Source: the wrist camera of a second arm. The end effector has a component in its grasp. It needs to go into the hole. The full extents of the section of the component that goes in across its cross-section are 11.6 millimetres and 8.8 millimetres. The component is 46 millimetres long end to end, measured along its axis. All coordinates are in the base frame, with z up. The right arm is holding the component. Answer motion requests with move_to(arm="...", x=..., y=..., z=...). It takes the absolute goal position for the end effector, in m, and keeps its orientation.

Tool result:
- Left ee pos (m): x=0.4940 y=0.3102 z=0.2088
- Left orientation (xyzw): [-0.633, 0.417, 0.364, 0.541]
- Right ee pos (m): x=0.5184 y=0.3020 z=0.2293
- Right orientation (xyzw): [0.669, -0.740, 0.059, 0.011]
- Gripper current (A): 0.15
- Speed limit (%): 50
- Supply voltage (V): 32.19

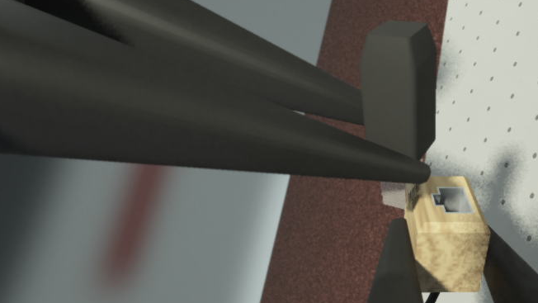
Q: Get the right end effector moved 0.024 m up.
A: move_to(arm="right", x=0.5184, y=0.3020, z=0.2533)
